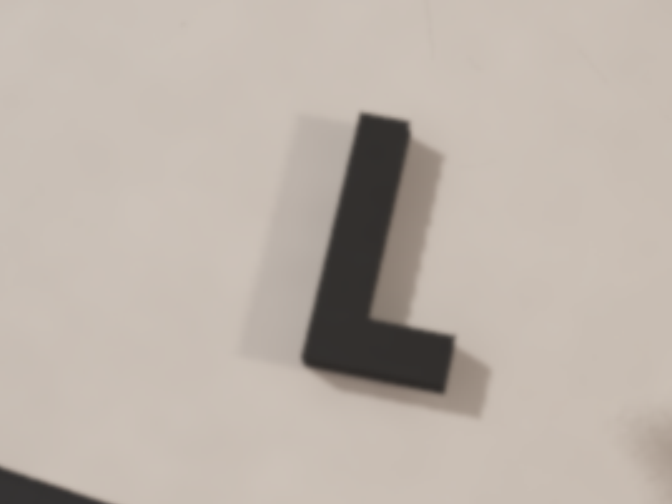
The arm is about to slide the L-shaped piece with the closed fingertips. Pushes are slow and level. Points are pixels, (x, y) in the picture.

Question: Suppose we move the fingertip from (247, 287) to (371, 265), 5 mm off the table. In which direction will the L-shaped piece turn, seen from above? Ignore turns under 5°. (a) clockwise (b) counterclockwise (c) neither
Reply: c
